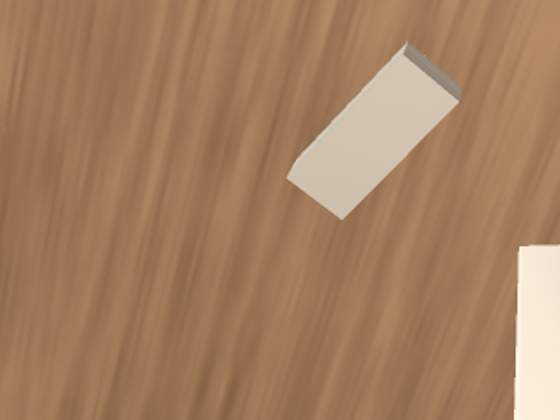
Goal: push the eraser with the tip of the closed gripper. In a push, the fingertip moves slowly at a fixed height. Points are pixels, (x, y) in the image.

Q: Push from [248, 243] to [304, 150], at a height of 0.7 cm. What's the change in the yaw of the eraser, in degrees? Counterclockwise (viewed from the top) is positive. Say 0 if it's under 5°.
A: -23
